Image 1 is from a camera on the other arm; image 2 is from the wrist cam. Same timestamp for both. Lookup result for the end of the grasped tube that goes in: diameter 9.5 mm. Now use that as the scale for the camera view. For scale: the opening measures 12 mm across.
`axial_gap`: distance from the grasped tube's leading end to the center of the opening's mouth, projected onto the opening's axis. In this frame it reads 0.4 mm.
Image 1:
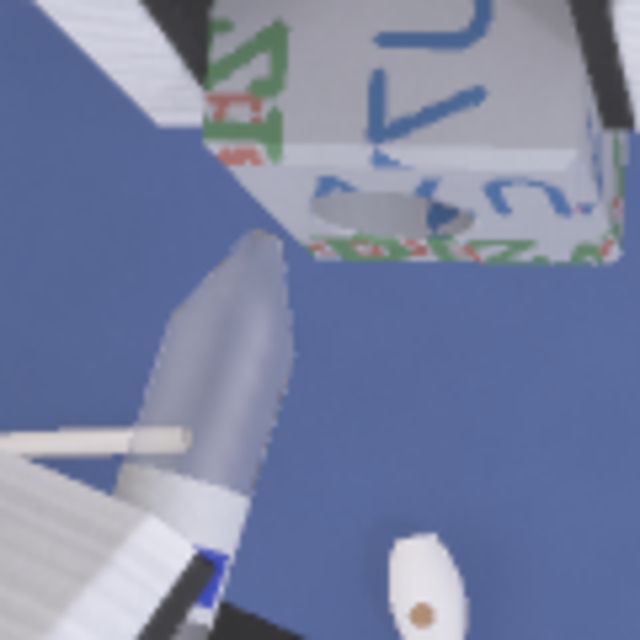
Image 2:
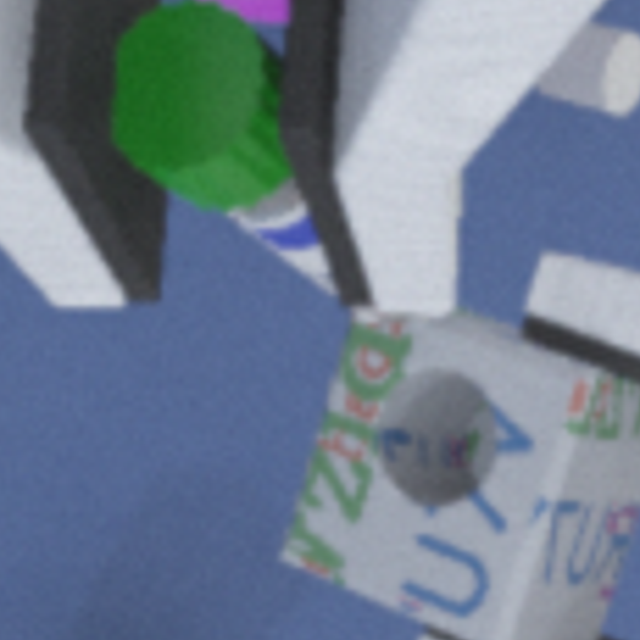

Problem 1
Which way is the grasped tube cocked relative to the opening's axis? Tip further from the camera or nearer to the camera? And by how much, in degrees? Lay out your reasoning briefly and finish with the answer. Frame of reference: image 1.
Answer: If it were straight, the grasped tube would be seen about 73° from end-on
It's seen about 78° from end-on
Its back end leans 78 - 73 = 5° further from the camera, so its tip points nearer to the camera
Final answer: Nearer, 5 deg
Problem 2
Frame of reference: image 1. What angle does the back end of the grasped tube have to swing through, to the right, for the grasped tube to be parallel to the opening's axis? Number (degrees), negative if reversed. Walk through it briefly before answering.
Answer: Tip at (266, 235)
20 mm back along its center line: (188, 480)
If it were straight, that would be at (248, 488)
The difference has a component of 62.0 px to the left
At about 13.91 px/mm, that's 62.0 / 13.91 = 4.5 mm
Its back end leans asin(4.5 / 20) = 13° that way, so its tip points to the right
Final answer: 13
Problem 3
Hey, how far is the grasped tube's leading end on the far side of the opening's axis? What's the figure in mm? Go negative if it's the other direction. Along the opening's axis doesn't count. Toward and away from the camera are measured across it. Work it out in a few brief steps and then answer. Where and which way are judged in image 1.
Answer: Image 1: tip at (266, 235), opening at (392, 219)
Image 2: tip at (434, 304), opening at (434, 436)
Let g be the gap along the axis, d the offset away from image 1's camera, and s the offset to the right in image 1
s ≈ -9.2 mm
In image 1 it looks 2.2 mm out along the axis: 0.95 g + 0.3 d + 0.01 s = 2.2
In image 2 it looks 0.8 mm out along the axis: 0.47 g + 0.75 d + 0.46 s = 0.8
Solving: g = 0.4 mm, d = 6.5 mm
Final answer: 6.5
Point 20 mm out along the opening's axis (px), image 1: (377, 477)
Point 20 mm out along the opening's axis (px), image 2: (311, 423)
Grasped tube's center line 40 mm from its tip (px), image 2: (192, 93)
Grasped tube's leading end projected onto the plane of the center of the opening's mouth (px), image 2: (436, 304)
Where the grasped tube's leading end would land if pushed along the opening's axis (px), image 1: (266, 230)
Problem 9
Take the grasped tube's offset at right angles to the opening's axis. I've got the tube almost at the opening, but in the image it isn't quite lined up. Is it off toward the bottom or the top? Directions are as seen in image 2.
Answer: top
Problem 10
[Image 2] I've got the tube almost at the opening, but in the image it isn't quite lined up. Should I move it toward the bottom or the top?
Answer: bottom
